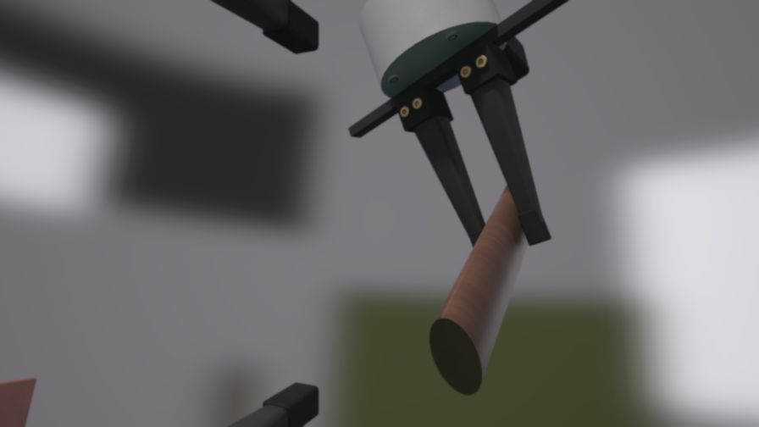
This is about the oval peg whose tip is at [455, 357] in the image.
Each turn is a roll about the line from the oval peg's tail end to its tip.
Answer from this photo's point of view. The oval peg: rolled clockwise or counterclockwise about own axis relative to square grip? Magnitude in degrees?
clockwise, 18 deg
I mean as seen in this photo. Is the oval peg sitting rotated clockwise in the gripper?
yes
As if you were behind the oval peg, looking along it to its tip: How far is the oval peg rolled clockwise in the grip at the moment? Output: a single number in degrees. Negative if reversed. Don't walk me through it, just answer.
-18
